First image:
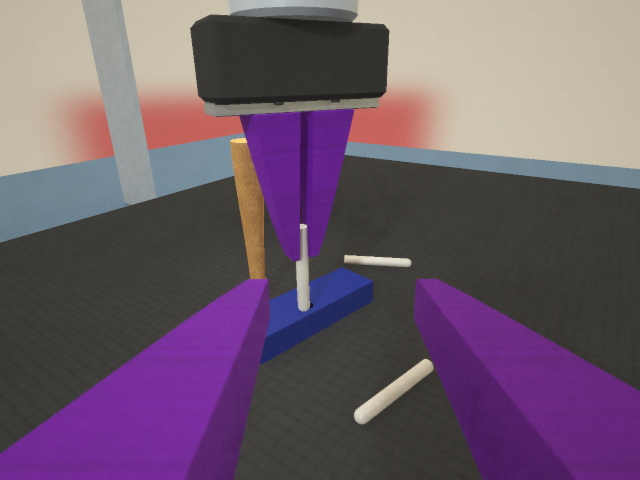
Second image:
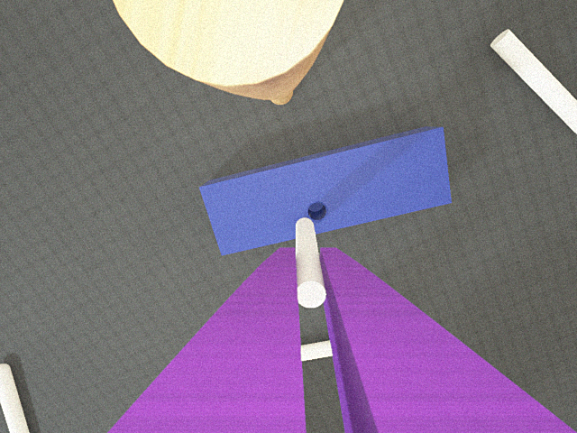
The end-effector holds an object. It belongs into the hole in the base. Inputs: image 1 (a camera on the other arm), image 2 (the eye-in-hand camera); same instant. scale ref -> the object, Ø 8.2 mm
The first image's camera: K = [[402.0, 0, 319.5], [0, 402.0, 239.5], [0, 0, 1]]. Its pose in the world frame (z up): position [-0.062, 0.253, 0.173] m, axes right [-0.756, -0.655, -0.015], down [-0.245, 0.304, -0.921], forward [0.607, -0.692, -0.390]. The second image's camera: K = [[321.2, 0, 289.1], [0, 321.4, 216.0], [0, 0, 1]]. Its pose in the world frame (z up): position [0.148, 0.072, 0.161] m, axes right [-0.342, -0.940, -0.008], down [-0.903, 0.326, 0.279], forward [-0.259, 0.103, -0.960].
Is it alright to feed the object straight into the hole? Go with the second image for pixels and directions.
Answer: No. Move the object 6.9 mm right and 4.5 mm towards the camera. Then slide it straight in.
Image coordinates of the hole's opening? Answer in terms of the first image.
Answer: (307, 304)
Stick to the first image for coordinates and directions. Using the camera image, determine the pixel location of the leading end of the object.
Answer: (304, 310)
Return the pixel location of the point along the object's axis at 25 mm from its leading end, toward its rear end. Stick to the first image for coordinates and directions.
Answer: (302, 278)
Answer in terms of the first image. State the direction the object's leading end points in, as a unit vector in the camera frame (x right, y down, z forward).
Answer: [0.02, 0.92, 0.40]
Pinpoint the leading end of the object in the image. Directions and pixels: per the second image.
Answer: (304, 224)
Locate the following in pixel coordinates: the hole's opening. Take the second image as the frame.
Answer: (317, 211)
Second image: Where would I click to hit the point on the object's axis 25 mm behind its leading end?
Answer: (306, 244)
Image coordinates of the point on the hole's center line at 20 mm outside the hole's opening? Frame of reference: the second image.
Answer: (321, 225)
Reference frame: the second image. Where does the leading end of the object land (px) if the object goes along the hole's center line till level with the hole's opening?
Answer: (304, 224)
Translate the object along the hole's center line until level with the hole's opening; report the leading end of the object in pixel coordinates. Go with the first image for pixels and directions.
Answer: (304, 310)
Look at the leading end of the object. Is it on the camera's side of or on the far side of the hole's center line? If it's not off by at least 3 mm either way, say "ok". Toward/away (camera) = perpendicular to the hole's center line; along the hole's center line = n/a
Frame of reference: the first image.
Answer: camera's side
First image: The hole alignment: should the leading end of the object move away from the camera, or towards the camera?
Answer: away
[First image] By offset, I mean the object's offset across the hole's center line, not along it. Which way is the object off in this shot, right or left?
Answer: It's off to the left.
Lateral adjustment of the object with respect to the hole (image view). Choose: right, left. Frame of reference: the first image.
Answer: Right
